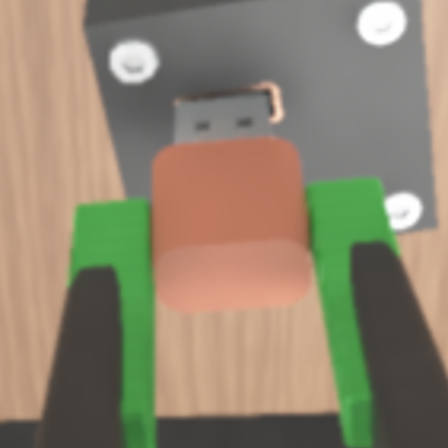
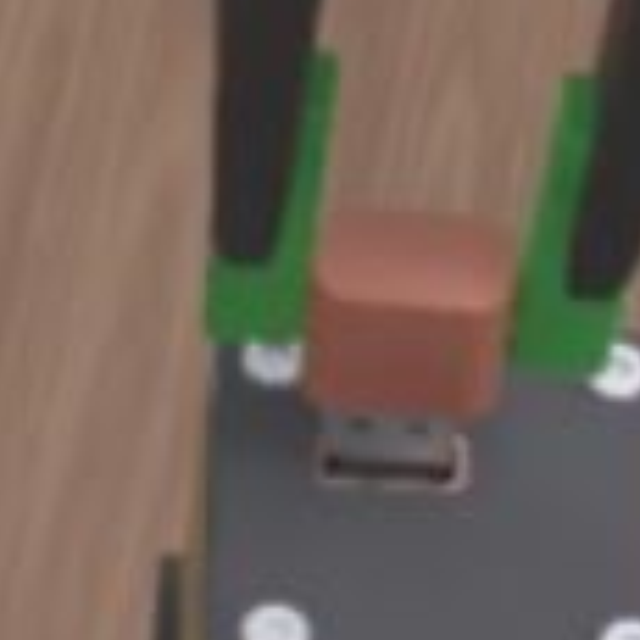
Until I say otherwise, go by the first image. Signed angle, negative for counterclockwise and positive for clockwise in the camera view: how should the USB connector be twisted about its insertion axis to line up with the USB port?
-5°
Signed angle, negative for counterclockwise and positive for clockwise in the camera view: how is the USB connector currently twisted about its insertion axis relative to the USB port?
5°
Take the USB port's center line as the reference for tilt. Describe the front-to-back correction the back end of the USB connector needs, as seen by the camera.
Leaning toward the camera
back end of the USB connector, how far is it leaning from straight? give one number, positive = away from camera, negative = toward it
+3°
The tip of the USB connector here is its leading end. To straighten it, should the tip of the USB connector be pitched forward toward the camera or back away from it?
The tip should be pitched back away from the camera.
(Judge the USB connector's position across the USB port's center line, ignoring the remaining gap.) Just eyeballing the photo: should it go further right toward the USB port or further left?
It should go further right.
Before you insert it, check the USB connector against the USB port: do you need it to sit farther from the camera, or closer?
Farther
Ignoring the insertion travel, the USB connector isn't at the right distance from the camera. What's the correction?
Move it farther from the camera.
